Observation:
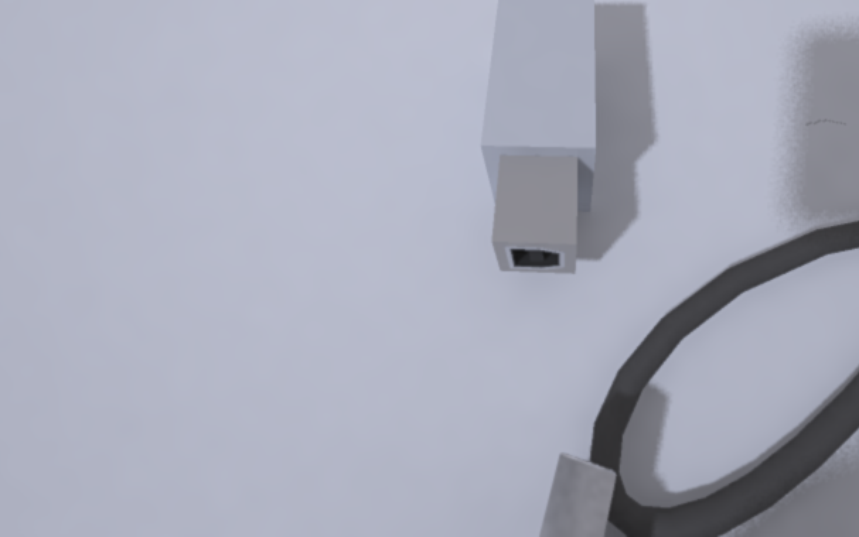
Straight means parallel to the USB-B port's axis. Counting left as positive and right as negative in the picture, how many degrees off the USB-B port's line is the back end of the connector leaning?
15°

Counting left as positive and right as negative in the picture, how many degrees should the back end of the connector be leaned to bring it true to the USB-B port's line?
-15°

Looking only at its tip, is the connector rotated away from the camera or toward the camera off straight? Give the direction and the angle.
Toward the camera, 4°

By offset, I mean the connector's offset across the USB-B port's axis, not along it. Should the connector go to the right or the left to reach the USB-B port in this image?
The left
